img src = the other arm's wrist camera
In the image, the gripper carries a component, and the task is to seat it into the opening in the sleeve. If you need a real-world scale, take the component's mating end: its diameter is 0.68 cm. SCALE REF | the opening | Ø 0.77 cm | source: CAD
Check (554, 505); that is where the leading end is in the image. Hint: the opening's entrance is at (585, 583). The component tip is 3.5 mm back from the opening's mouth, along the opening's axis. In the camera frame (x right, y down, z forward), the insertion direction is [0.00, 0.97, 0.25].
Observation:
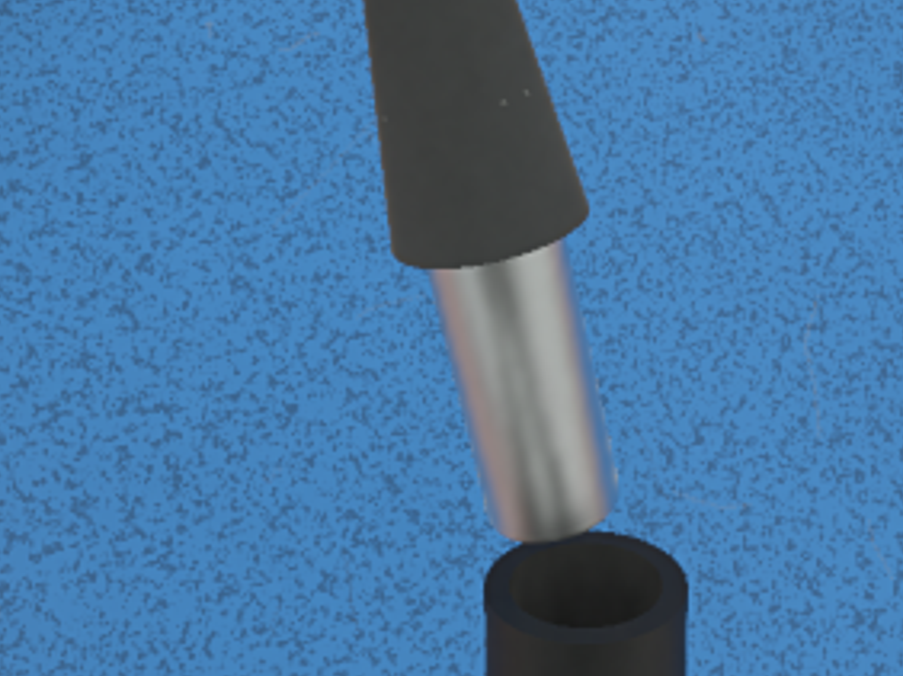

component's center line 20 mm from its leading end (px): (468, 132)
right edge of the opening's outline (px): (662, 582)
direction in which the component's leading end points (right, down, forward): [0.19, 0.94, 0.29]
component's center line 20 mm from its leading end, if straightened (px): (552, 120)
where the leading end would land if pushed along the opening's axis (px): (555, 568)
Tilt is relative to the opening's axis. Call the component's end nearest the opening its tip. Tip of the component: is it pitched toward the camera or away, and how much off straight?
Away, 2°
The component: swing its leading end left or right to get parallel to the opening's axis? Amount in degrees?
left, 11°
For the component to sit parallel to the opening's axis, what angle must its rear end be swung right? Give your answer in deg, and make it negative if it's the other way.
11
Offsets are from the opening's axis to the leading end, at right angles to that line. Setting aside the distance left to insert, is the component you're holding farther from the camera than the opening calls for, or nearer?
Farther
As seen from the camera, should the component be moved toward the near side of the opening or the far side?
near
